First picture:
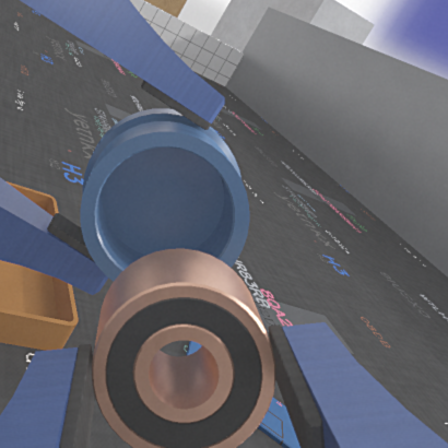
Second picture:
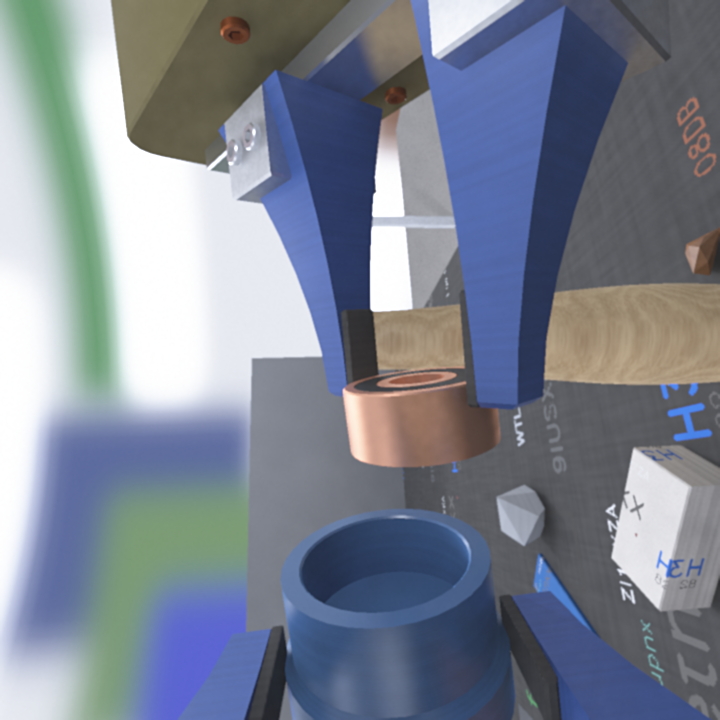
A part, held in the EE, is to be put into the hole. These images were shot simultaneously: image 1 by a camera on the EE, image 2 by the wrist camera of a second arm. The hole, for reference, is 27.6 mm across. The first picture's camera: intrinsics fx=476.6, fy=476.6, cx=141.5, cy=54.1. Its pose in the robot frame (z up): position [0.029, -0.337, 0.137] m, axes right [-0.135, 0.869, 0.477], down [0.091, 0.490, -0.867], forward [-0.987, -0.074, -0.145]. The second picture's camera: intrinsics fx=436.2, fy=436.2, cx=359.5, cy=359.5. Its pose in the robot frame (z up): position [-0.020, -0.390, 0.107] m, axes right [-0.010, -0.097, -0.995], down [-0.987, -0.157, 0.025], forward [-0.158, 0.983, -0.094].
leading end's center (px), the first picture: [178, 327]
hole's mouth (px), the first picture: [164, 215]
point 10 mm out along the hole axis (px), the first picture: [166, 236]
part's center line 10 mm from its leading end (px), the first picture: [183, 367]
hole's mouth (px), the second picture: [383, 555]
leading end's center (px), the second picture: [423, 440]
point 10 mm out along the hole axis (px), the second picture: [376, 497]
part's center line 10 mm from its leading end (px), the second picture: [417, 386]
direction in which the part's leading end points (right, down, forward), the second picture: [0.13, 0.99, 0.09]
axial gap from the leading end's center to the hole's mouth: 15.7 mm
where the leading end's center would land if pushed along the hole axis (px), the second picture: [433, 522]
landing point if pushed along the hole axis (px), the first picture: [173, 280]
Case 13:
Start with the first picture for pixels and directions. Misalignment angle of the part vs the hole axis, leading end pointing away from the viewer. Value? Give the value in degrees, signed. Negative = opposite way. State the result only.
0.0
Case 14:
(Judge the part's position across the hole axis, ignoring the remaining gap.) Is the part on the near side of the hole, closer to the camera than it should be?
No
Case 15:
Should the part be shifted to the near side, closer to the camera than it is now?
Yes
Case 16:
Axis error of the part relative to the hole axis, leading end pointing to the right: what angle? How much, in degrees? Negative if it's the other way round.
0.0
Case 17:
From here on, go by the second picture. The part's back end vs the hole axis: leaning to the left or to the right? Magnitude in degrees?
0.0°
